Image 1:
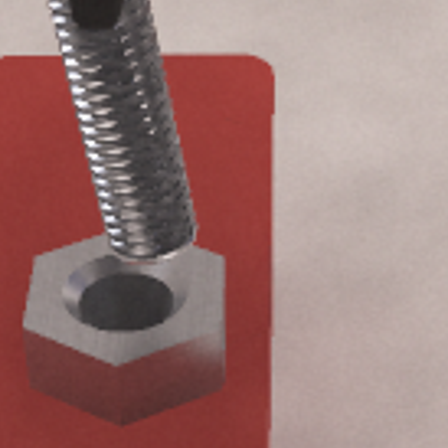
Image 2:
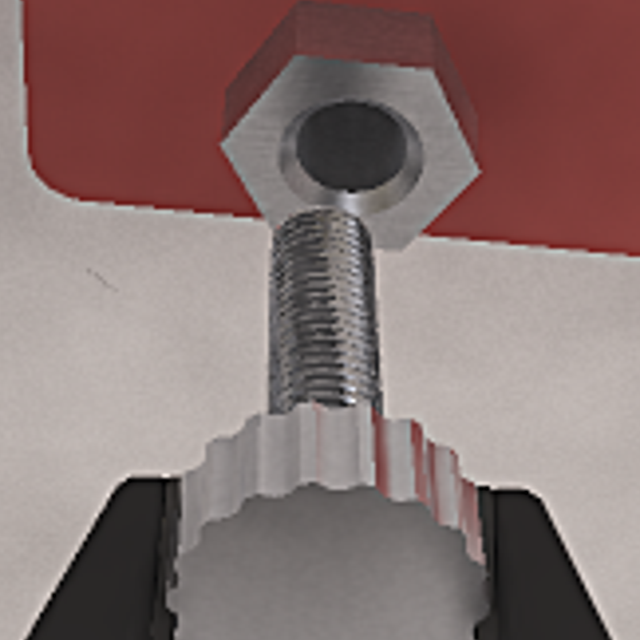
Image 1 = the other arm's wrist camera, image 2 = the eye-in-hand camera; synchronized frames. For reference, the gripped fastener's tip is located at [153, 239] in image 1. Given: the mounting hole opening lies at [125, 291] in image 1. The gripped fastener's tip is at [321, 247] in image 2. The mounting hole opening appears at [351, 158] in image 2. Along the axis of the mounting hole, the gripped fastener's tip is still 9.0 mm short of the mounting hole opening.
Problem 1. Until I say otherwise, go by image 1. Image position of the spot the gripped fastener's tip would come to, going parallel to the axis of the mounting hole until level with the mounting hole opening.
[157, 304]
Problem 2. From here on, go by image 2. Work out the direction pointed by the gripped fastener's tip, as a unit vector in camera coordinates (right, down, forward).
[-0.04, -0.67, 0.74]
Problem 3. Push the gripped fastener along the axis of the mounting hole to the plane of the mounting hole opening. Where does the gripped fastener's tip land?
[324, 187]
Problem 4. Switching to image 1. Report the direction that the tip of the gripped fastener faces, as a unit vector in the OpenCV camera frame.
[0.21, 0.75, 0.62]
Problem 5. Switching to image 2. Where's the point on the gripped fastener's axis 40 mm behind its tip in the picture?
[327, 525]
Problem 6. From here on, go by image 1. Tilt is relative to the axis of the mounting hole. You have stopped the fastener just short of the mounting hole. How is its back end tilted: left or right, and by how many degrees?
Left, 8°
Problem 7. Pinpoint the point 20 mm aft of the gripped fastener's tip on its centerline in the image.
[117, 81]
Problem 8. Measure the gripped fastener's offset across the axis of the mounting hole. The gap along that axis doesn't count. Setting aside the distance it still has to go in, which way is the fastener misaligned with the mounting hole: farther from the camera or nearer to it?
Nearer
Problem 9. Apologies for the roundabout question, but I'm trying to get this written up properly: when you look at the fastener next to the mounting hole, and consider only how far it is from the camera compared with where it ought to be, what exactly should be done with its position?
Move it farther from the camera
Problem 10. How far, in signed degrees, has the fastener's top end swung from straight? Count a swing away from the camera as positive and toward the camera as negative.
+2°
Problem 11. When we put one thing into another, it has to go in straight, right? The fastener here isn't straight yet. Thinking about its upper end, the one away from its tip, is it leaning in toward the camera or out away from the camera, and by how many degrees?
Out away from the camera, 2 degrees.
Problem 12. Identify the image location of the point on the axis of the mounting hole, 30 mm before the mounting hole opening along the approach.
[109, 61]
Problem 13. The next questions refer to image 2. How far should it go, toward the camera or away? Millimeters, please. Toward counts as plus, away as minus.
+3.6 mm
